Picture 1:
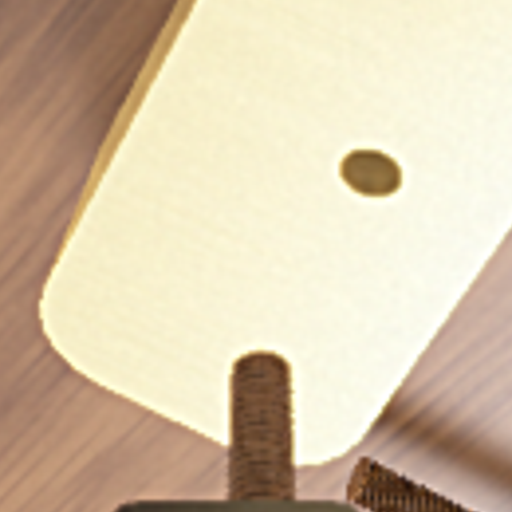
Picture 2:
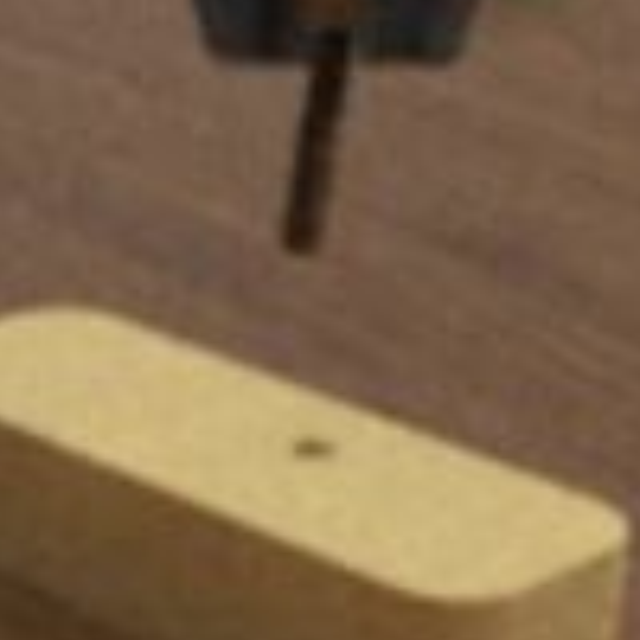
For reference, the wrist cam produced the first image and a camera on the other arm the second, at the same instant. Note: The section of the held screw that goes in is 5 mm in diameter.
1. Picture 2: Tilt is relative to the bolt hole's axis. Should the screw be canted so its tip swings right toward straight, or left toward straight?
Right
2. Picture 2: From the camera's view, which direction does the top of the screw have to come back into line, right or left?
Left
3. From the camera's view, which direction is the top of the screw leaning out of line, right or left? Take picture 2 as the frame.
Right
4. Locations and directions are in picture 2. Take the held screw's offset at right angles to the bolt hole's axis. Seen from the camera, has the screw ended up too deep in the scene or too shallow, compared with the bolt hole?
Too shallow
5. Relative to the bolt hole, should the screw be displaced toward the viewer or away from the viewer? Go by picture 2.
Away from the viewer
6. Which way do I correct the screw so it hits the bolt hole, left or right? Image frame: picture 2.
right
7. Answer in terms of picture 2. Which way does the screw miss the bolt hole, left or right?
left
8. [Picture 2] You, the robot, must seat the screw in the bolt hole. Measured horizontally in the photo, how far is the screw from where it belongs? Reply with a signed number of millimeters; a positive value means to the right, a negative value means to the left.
-3 mm
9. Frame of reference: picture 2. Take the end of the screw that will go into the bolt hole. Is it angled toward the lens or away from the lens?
Toward the lens
